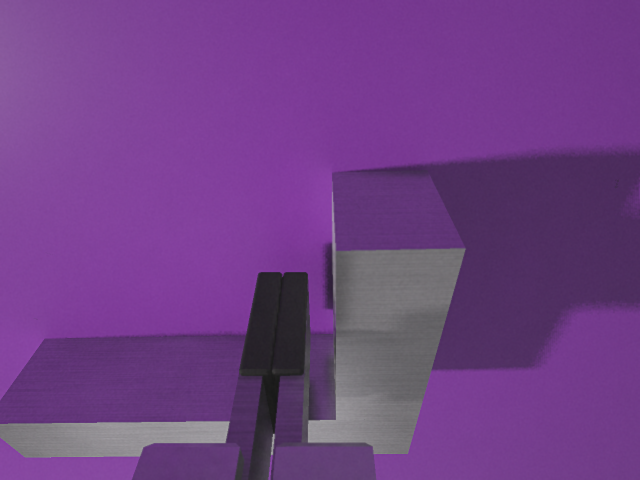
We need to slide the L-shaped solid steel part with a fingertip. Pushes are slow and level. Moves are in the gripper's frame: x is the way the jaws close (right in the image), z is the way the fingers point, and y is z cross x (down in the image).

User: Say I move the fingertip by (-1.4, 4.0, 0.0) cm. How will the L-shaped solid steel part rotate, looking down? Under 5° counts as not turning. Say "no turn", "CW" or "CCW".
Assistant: no turn
